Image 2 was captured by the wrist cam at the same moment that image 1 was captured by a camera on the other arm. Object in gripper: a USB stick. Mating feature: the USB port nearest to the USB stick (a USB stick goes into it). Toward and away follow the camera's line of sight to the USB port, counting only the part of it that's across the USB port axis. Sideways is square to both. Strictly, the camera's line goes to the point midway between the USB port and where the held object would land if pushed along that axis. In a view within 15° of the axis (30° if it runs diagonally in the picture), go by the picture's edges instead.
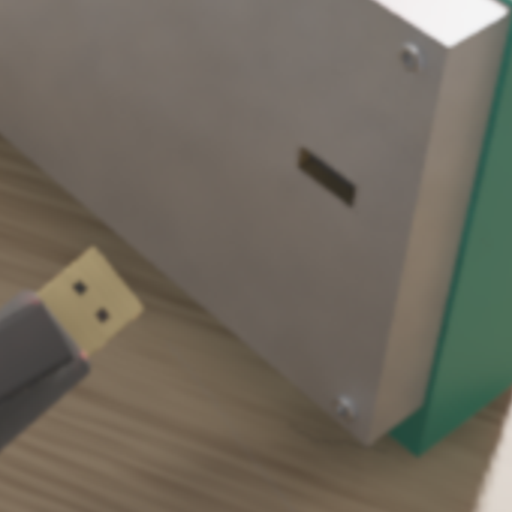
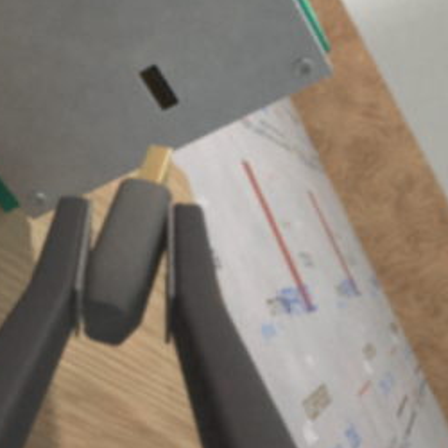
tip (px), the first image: (115, 279)
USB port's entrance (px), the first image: (326, 176)
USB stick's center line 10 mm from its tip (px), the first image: (66, 322)
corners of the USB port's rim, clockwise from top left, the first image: (300, 144), (356, 185), (352, 209), (297, 167)
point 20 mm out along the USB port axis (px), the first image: (240, 229)
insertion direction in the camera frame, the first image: [0.75, -0.35, 0.55]
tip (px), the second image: (159, 169)
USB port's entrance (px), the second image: (159, 87)
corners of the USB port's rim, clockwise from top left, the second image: (137, 72), (155, 63), (180, 102), (162, 111)
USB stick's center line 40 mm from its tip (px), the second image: (103, 322)
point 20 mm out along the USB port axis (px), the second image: (158, 126)
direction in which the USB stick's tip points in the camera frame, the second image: [0.30, -0.57, 0.77]
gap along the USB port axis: 44 mm
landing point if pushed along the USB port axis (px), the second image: (159, 76)
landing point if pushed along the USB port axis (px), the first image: (316, 159)
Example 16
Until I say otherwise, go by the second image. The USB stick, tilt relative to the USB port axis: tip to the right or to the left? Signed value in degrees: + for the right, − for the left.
13
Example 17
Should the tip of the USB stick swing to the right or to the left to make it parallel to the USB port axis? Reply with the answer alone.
left
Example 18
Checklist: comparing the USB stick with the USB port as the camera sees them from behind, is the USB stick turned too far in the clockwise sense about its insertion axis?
Yes
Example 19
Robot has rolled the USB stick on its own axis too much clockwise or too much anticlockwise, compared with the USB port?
clockwise
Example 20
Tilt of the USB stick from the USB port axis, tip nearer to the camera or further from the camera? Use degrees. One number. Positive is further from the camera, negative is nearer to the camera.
-8
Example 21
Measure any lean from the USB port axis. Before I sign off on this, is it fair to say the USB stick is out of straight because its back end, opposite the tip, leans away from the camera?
Yes
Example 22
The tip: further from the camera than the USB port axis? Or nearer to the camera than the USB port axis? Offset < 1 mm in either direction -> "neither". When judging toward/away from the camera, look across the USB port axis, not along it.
nearer
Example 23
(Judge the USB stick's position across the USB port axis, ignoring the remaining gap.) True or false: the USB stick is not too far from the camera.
True
